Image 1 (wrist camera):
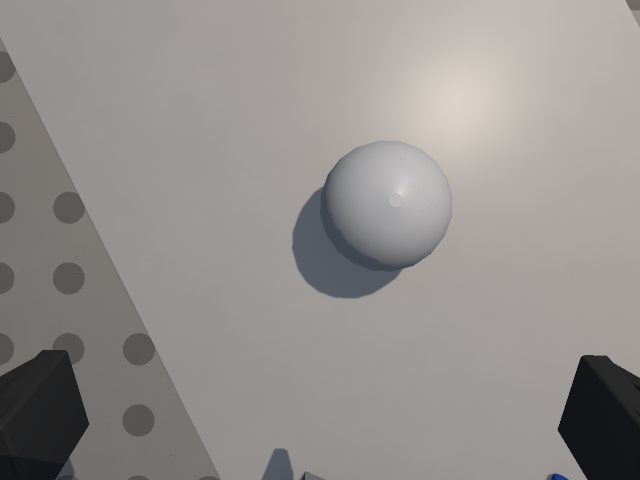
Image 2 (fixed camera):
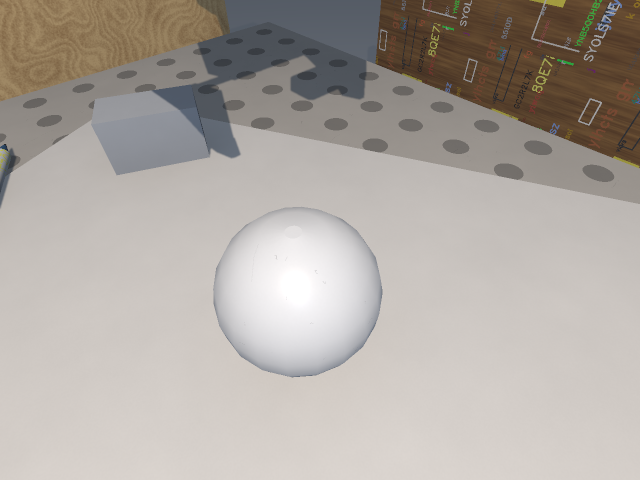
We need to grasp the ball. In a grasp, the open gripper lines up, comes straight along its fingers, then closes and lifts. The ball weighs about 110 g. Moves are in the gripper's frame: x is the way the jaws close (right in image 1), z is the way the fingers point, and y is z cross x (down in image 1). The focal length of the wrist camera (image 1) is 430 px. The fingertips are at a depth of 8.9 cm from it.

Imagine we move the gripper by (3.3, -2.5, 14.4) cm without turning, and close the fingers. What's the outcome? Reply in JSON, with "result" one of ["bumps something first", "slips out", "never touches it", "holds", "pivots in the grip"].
{"result": "slips out"}
